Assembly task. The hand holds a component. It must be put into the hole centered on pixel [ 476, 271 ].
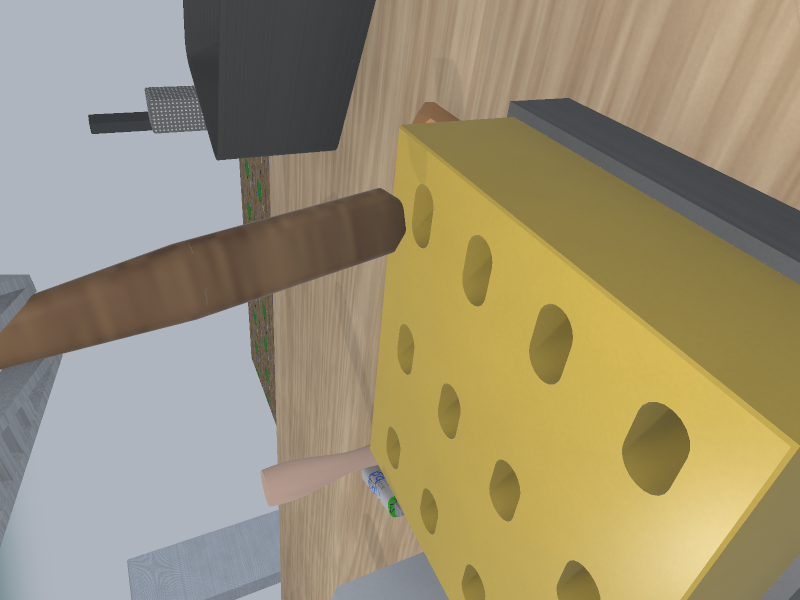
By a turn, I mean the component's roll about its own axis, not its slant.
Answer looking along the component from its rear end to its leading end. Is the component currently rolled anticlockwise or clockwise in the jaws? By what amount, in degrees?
Anticlockwise, 11 degrees
